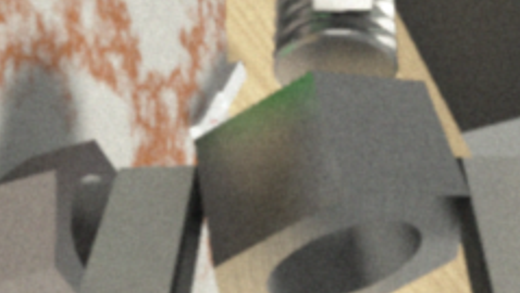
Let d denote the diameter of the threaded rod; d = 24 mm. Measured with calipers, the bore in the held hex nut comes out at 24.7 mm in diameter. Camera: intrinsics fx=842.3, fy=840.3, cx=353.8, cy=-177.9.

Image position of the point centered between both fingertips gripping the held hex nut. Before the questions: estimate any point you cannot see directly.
x=329, y=185
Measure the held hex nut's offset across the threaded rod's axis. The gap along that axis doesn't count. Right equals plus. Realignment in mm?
4 mm
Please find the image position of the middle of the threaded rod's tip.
x=335, y=73
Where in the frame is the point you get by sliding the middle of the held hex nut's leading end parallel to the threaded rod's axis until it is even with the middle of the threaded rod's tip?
x=313, y=71
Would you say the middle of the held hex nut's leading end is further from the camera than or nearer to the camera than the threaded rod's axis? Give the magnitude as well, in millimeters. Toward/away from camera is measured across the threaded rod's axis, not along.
Nearer, 1 mm
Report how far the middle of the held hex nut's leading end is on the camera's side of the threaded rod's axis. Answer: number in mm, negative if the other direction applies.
1
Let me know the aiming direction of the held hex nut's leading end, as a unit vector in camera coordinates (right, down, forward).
[-0.28, -0.63, 0.73]
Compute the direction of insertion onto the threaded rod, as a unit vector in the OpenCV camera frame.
[-0.04, -0.66, 0.75]
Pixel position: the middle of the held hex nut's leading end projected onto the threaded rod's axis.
x=337, y=144
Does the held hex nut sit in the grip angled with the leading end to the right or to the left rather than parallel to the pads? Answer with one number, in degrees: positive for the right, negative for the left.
-14.0
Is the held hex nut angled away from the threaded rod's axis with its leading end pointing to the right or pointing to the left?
Left
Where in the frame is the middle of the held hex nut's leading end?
x=313, y=143
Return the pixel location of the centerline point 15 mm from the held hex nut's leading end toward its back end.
x=336, y=229
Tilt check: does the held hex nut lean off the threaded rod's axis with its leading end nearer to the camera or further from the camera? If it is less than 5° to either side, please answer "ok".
ok
